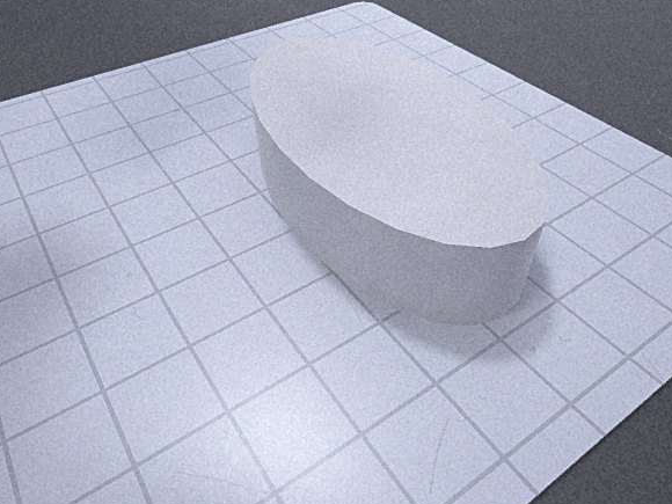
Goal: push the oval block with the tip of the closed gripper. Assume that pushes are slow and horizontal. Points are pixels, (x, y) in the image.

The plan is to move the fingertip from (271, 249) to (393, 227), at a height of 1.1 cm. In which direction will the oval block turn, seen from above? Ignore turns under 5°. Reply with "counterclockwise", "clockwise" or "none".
counterclockwise
